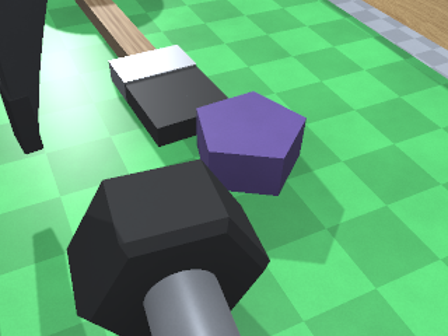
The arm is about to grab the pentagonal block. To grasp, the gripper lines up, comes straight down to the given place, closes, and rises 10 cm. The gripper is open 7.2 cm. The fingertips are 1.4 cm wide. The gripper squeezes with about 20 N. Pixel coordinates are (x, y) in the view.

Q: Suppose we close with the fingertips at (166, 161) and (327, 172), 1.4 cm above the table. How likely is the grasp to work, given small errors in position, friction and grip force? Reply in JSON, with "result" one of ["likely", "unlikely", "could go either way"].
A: {"result": "likely"}
